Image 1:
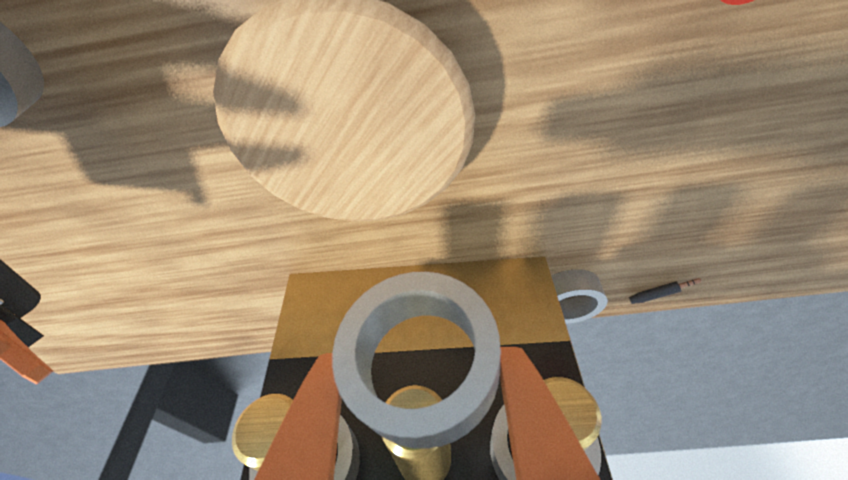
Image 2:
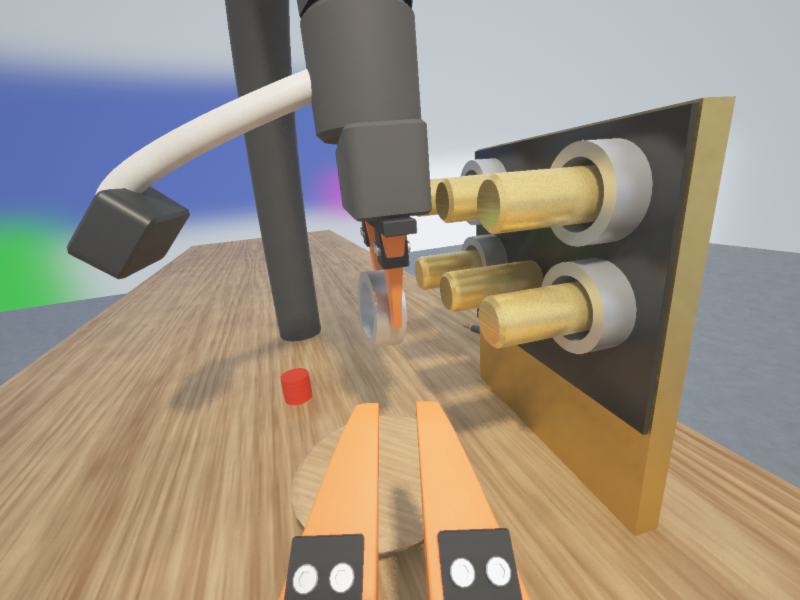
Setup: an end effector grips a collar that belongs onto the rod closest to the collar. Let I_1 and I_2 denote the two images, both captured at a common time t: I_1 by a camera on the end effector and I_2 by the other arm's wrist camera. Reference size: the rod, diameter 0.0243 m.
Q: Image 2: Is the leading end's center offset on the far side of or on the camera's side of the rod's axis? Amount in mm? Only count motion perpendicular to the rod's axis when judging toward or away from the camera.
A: 7.4 mm to the far side
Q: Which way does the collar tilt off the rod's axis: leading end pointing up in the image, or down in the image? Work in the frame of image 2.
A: Down
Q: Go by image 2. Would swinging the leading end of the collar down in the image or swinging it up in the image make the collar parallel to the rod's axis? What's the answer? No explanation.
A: Up
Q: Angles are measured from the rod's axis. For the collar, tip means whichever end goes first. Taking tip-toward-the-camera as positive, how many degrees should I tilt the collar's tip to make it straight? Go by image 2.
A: 5.8 degrees
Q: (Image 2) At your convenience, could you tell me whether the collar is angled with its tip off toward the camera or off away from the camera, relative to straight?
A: Away
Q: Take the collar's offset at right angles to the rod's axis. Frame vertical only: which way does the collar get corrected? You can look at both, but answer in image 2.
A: Toward the top
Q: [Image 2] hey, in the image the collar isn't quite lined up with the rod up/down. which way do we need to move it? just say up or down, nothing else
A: up
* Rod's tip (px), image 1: (413, 418)
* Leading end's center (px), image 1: (423, 365)
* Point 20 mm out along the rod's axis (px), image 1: (407, 397)
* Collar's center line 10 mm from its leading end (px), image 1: (418, 353)
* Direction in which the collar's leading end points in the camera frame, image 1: [0.14, 0.58, 0.80]
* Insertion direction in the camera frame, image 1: [0.07, 0.66, 0.75]
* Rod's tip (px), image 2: (445, 292)
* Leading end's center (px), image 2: (394, 306)
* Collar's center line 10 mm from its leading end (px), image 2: (378, 308)
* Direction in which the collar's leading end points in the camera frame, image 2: [0.94, -0.09, 0.32]
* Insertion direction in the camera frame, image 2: [0.96, -0.15, 0.22]
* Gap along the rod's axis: 30.6 mm
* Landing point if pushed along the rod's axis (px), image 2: (442, 299)
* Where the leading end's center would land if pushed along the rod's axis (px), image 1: (429, 400)
